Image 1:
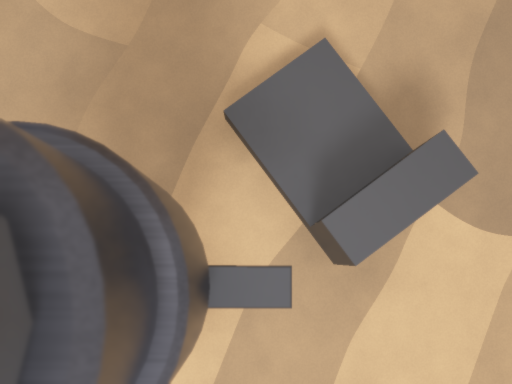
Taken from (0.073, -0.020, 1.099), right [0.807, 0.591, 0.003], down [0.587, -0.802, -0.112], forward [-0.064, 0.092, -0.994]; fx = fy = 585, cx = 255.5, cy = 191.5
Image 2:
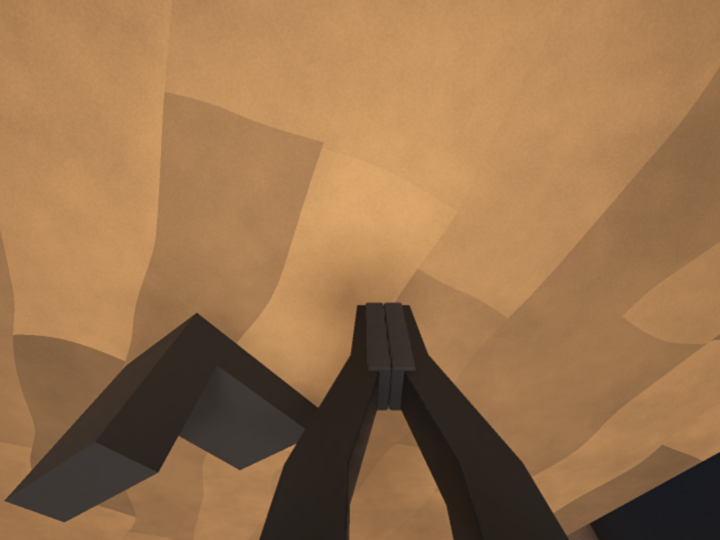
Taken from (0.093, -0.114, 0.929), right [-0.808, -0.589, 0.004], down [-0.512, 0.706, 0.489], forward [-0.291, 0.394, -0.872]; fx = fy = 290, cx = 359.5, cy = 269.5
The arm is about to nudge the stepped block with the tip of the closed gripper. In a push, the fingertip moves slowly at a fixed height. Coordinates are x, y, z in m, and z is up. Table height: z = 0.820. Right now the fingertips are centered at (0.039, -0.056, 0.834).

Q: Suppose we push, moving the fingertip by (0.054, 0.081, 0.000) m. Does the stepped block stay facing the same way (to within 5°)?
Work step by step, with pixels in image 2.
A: The push goes from (382, 321) to (188, 377).
In image 2, it goes mostly left.
The center of mass is at (189, 408). Projected to the push's height, it's at (196, 396).
The push's line passes above the center of mass.
Pushing left, above the center of mass, turns it counterclockwise.
Answer: No.

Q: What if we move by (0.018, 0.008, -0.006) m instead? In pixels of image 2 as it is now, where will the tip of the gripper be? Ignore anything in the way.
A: (337, 305)

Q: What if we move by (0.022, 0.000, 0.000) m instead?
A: (338, 295)
